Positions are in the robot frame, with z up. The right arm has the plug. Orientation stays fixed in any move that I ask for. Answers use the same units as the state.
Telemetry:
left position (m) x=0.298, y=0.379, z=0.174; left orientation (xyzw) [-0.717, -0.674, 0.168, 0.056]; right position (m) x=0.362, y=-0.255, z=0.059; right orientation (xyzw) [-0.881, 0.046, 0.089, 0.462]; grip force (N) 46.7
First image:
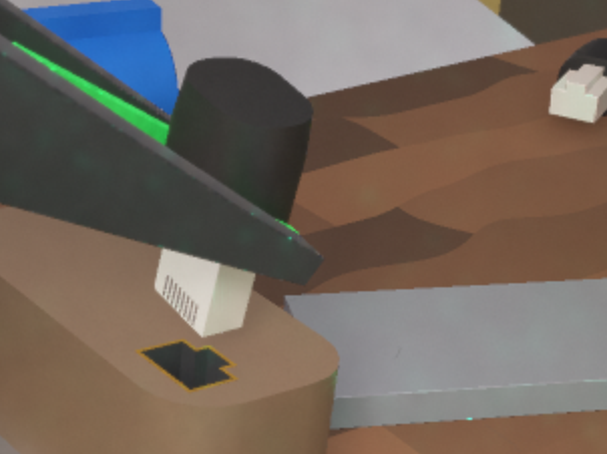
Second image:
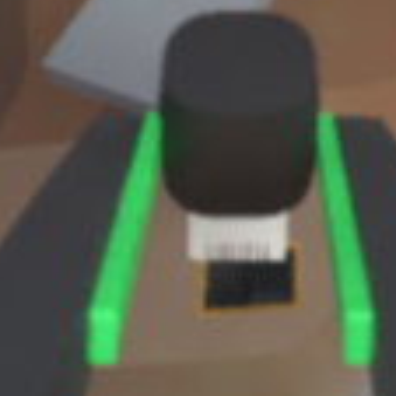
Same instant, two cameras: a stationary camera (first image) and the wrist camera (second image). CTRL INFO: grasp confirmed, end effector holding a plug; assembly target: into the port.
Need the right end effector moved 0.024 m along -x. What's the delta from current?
x=-0.024, y=0.000, z=0.000
